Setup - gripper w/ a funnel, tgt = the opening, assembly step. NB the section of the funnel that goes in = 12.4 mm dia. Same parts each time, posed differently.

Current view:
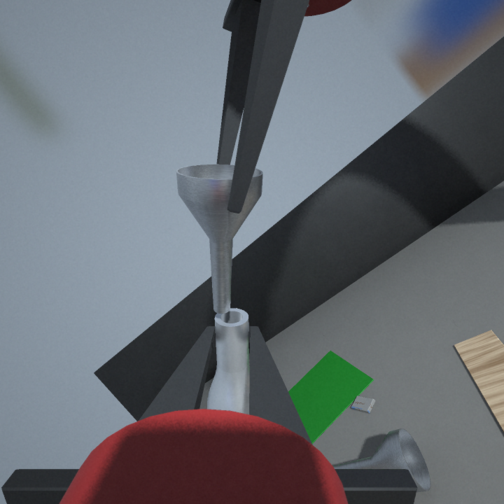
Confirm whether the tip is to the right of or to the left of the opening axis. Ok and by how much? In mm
5.7 mm left
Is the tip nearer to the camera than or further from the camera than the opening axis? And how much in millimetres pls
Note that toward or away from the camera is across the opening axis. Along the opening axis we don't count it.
1.2 mm nearer
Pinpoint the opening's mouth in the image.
(231,316)
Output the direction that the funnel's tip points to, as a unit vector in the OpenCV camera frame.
[-0.04, 0.90, 0.44]

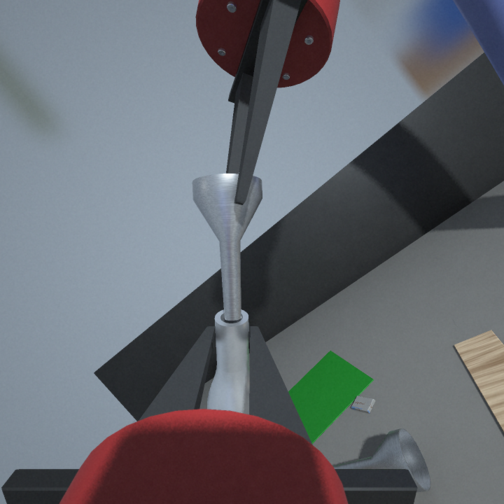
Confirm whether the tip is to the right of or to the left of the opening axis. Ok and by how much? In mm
0.7 mm right
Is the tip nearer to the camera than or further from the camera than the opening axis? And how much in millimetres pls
4.8 mm nearer
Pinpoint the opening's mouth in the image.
(231,316)
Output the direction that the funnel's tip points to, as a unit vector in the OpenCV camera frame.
[0.04, 1.00, 0.03]

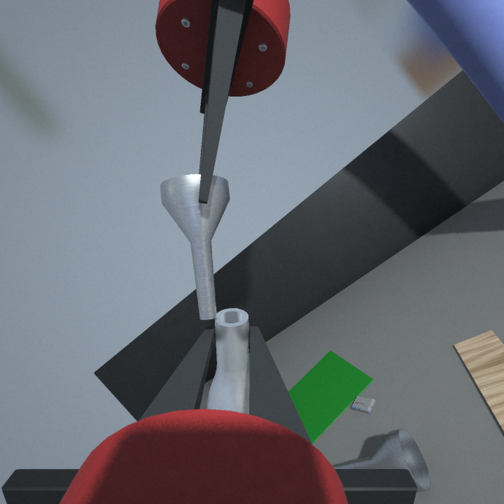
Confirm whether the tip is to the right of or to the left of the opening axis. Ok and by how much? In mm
13.8 mm left
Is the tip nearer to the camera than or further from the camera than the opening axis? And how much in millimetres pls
2.4 mm nearer
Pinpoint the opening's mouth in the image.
(231,316)
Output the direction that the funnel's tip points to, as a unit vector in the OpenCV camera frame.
[0.11, 0.99, -0.03]

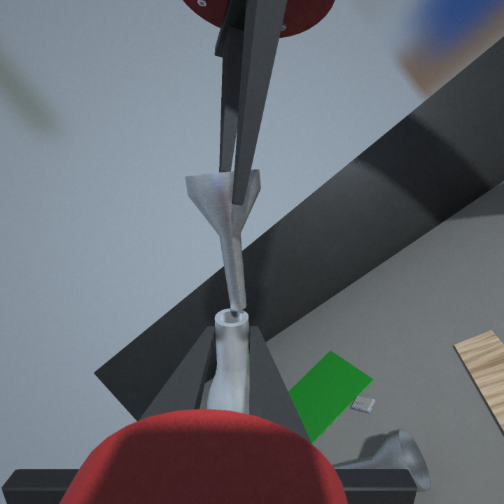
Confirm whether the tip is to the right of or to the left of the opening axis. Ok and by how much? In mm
4.4 mm right
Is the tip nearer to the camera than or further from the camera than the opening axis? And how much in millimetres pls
3.9 mm further
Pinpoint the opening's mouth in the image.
(231,316)
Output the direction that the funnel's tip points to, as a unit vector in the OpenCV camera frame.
[0.10, 0.96, 0.27]
